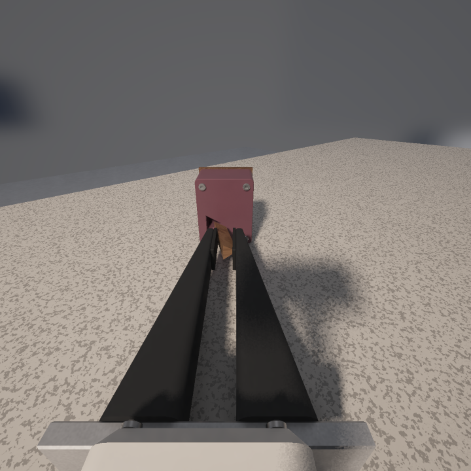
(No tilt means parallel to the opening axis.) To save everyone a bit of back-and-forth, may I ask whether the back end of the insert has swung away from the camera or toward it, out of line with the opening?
Toward

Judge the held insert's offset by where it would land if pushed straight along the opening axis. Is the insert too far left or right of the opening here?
right

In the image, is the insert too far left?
No

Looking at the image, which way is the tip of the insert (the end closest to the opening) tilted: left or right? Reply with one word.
left

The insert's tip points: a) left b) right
a

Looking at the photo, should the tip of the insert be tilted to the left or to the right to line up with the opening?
To the right.
